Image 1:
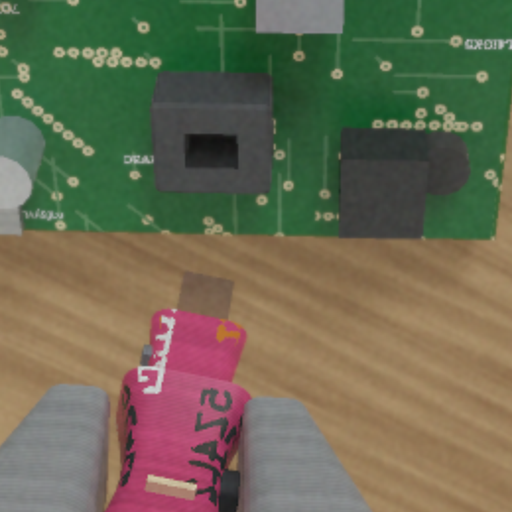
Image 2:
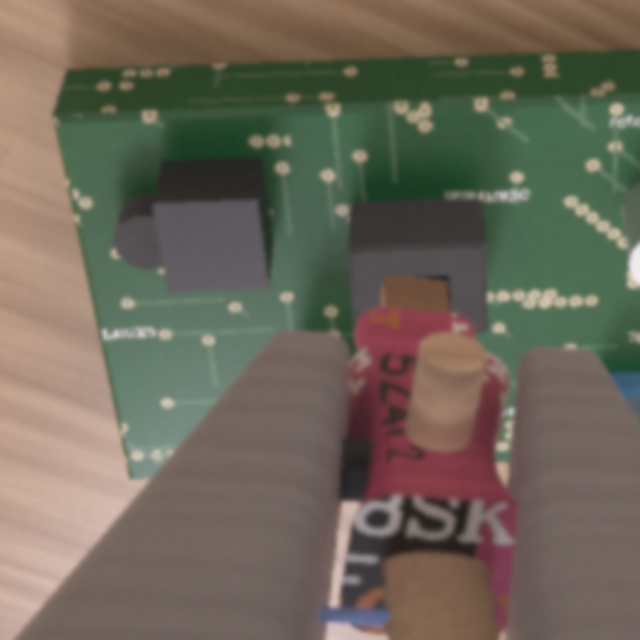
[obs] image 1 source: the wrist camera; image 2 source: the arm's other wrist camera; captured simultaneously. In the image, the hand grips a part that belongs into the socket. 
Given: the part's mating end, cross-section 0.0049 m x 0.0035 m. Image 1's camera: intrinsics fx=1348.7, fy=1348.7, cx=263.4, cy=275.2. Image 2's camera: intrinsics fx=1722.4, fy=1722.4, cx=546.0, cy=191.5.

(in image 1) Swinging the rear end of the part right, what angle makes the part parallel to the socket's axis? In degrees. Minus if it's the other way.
2.4

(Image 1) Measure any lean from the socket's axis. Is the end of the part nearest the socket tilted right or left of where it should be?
right

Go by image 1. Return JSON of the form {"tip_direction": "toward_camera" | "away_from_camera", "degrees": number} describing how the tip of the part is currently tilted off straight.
{"tip_direction": "toward_camera", "degrees": 8.3}

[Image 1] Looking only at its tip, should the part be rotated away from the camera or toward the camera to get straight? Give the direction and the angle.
Away from the camera, 8.3°

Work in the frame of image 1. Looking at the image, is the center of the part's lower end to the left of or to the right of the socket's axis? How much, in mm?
Right, 1.4 mm

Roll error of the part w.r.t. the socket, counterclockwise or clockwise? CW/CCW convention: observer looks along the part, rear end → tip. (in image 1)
Clockwise

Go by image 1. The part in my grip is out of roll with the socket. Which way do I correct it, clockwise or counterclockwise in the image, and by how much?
Counterclockwise, by 11.8°.

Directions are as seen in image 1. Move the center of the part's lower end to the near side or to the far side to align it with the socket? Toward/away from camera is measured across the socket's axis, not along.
Near side

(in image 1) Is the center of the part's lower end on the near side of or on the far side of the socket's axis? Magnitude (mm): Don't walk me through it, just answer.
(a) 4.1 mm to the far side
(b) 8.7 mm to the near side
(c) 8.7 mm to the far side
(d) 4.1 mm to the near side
c

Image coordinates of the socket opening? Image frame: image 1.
(211, 151)

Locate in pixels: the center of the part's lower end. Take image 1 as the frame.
(206, 287)

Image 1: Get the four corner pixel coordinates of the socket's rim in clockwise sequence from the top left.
(183, 133), (237, 134), (238, 168), (185, 167)

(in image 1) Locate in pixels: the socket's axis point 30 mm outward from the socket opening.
(183, 345)

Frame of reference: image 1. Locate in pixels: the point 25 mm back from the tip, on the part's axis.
(166, 498)

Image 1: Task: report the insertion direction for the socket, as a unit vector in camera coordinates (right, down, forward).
[0.04, -0.60, 0.80]

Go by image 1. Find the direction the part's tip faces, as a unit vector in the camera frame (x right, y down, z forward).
[0.10, -0.70, 0.70]

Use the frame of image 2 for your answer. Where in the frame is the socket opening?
(419, 294)

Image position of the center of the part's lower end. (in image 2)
(411, 295)

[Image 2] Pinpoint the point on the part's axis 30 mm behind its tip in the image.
(434, 542)

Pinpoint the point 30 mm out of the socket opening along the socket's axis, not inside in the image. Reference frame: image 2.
(418, 557)

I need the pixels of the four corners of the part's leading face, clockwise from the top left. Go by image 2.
(384, 273), (445, 279), (438, 317), (377, 311)

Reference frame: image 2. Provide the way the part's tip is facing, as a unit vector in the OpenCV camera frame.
[-0.12, -0.47, 0.87]

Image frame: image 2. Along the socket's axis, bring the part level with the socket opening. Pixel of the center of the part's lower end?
(412, 213)

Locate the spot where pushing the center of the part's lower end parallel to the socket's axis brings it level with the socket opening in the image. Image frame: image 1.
(214, 224)
